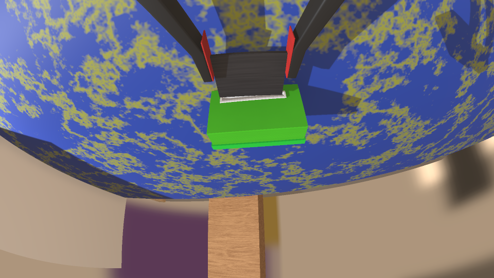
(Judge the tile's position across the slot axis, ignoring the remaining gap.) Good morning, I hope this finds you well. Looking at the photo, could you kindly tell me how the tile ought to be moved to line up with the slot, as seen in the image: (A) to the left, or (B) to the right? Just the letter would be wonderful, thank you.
B
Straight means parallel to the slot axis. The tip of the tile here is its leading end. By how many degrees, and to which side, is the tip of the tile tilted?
3° to the left
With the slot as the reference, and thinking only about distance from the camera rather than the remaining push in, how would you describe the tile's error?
Closer to the camera than the target
